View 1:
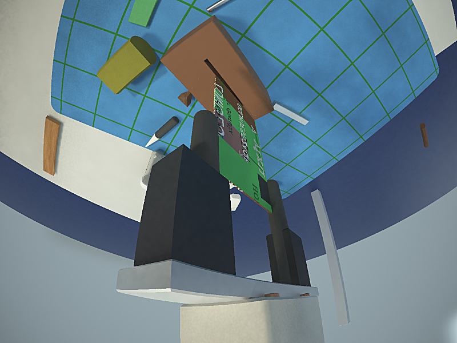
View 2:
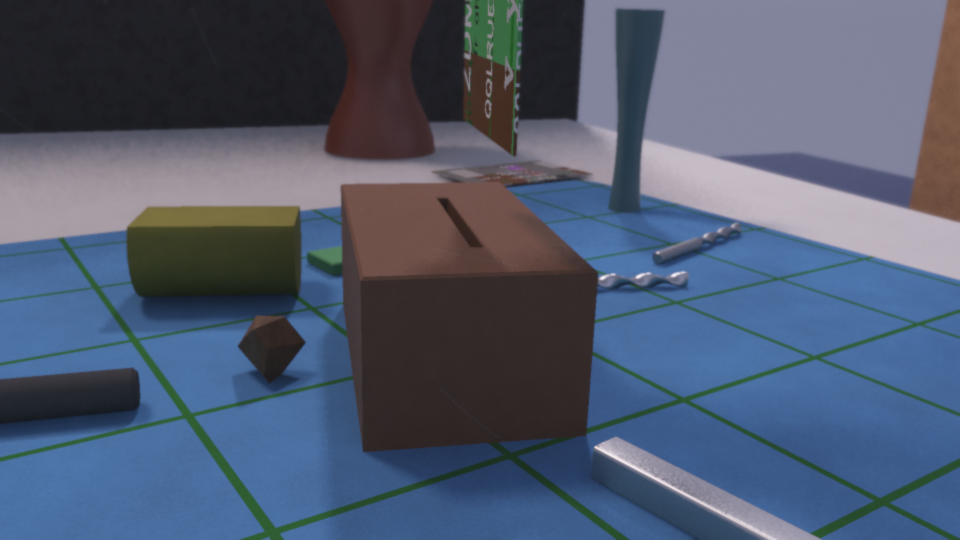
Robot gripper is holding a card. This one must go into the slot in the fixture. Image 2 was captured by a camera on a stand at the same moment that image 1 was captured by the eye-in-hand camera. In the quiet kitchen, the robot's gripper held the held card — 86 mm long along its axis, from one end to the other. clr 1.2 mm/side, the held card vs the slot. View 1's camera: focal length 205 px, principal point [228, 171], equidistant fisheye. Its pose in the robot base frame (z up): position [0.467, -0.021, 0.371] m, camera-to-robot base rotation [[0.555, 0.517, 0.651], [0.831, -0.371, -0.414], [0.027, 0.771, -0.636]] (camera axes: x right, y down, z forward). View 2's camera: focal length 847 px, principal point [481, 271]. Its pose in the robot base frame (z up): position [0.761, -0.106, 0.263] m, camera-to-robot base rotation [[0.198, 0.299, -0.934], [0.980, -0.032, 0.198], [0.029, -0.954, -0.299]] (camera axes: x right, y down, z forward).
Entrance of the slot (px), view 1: [225, 84]
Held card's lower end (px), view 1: [236, 99]
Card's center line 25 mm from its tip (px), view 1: [239, 119]
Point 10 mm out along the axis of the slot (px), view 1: [225, 89]
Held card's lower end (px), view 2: [486, 136]
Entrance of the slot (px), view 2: [457, 219]
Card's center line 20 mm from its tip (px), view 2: [489, 58]
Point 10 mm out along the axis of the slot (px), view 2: [458, 184]
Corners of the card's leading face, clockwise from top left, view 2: [464, 120], [467, 120], [514, 155], [511, 155]
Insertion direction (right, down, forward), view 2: [-0.03, 0.95, 0.30]
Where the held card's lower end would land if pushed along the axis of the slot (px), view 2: [484, 224]
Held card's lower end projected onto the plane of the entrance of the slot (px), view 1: [235, 86]
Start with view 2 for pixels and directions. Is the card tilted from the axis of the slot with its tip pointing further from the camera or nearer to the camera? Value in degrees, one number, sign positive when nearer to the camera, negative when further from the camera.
-2
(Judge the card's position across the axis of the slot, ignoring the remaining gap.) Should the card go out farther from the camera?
Yes
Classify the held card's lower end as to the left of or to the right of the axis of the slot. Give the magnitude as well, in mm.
7.3 mm right
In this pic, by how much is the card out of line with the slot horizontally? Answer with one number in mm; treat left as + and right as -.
-7.3 mm
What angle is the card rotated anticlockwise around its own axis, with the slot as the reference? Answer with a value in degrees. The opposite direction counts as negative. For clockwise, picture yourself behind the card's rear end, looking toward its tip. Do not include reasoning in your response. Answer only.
2
